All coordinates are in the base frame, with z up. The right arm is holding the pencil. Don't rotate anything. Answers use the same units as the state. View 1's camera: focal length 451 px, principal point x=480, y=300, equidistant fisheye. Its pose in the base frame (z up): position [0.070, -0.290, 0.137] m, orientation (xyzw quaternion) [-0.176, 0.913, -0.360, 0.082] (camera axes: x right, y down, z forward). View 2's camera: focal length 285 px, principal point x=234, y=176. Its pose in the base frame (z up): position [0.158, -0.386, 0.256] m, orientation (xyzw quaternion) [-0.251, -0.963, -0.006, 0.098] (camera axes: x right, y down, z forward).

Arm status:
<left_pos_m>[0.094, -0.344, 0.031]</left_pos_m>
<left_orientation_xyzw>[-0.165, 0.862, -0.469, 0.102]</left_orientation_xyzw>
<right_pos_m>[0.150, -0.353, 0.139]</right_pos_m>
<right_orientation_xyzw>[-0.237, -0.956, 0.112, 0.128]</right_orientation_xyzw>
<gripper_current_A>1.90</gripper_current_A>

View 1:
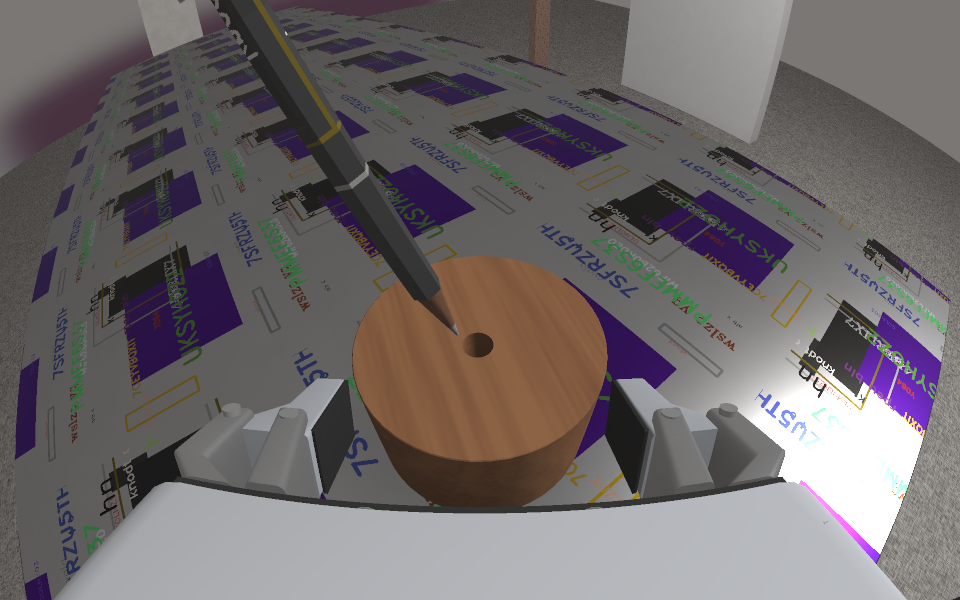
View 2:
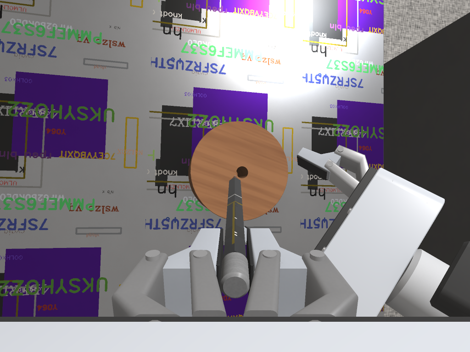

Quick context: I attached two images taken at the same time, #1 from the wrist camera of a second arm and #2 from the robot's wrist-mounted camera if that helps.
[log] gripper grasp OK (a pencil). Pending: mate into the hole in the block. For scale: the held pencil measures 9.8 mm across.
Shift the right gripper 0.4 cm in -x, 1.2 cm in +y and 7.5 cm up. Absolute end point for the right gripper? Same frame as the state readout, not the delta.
[0.146, -0.341, 0.214]
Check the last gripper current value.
1.90 A
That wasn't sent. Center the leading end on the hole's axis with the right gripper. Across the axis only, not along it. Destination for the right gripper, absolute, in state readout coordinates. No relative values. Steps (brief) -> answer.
Now at [0.150, -0.353, 0.139]
Move by [-0.007, 0.000, 0.000]
x: 0.150 - 0.007 = 0.143
y: -0.353 + 0.000 = -0.353
z: 0.139 + 0.000 = 0.139
Answer: [0.143, -0.353, 0.139]
